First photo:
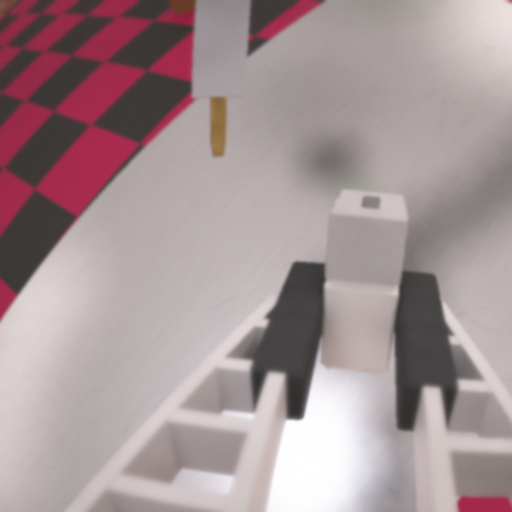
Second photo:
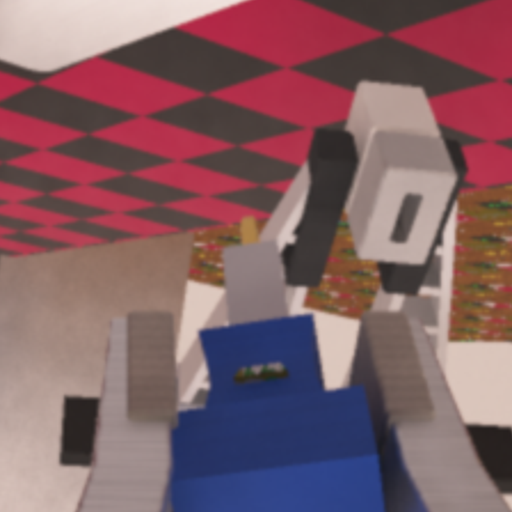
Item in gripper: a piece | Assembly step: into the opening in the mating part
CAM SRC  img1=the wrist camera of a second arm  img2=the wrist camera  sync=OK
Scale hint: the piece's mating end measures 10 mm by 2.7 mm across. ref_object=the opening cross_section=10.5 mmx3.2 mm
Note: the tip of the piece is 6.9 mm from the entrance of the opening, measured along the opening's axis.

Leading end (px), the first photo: (218, 154)
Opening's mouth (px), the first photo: (371, 201)
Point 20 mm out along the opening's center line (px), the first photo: (382, 85)
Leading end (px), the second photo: (251, 233)
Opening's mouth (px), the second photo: (405, 218)
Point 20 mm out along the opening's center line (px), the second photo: (430, 297)
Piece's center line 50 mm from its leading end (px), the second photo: (278, 476)
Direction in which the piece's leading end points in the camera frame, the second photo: [0.02, -0.63, 0.77]
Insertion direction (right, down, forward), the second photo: [0.00, -0.64, 0.77]
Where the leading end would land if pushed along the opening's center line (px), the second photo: (247, 208)
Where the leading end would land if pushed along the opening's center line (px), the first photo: (218, 192)
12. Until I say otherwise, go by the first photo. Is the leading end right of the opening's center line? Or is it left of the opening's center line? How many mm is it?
Left, 26.6 mm
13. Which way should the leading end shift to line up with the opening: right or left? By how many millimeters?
Right, 26.6 mm
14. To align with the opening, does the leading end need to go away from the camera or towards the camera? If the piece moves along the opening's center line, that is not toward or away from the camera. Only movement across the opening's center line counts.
Towards
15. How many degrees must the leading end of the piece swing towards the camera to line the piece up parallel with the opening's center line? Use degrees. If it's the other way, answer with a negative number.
0
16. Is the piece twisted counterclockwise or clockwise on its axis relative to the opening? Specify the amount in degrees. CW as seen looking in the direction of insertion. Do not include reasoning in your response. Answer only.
Counterclockwise, 19°
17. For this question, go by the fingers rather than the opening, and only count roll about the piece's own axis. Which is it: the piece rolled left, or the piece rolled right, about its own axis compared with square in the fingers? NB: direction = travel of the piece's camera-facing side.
Right
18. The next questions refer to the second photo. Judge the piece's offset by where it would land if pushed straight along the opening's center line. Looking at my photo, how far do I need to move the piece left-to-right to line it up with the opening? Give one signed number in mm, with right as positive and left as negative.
+25.1 mm
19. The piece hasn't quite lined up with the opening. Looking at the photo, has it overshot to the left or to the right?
It has overshot to the left.
